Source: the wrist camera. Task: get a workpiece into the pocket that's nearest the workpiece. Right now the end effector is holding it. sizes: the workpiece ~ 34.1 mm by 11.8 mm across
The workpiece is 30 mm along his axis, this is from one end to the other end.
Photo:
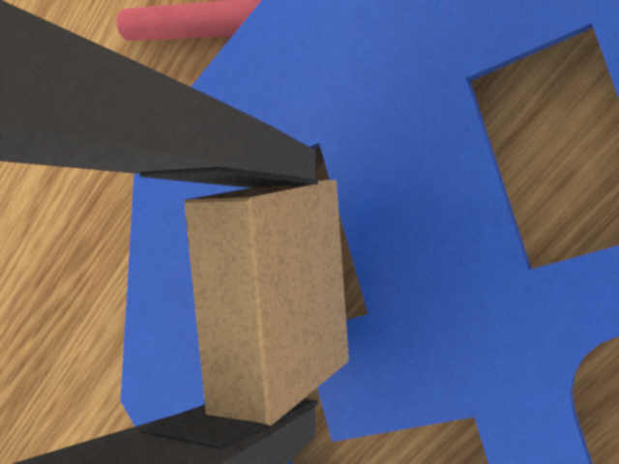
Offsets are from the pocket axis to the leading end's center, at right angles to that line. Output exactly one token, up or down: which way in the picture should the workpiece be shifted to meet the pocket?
up
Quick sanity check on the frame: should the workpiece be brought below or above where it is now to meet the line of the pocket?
Above
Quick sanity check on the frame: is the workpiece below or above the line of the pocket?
Below
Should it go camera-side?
No.
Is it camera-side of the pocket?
Yes.
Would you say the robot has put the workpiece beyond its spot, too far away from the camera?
No
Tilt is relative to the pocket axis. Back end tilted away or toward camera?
toward
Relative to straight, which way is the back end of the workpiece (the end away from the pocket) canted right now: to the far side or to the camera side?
Camera side
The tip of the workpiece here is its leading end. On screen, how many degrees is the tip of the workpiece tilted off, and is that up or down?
9°, up
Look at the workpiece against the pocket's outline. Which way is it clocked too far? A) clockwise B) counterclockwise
A
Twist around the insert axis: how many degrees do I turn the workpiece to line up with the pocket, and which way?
17°, counterclockwise
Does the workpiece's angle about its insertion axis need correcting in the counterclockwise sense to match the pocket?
Yes.
